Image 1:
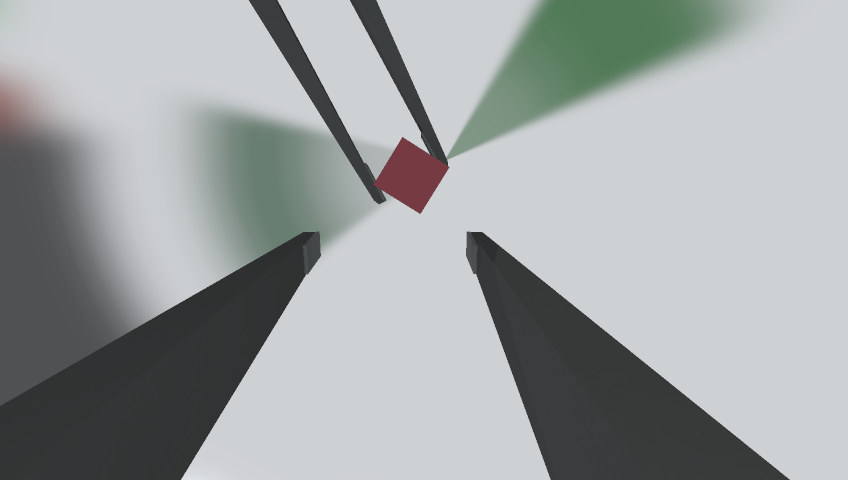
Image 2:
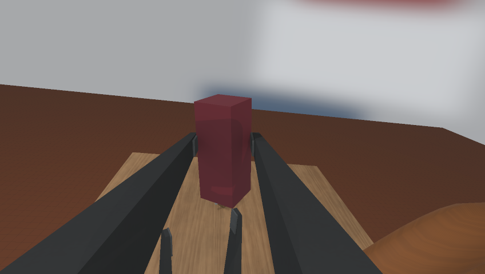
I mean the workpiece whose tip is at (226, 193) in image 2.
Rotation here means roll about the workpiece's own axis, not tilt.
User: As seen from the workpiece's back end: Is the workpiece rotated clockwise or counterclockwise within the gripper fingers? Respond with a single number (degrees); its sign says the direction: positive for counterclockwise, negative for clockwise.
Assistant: -30.1
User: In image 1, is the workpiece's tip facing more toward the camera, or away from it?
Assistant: toward
